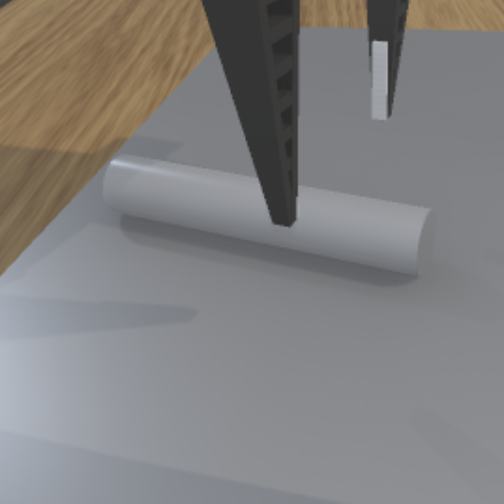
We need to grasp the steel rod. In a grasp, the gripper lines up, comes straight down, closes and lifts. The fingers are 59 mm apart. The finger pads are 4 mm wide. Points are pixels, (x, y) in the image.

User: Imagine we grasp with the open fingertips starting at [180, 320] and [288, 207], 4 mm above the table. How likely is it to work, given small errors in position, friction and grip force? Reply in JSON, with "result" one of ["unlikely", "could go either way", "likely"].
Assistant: {"result": "likely"}
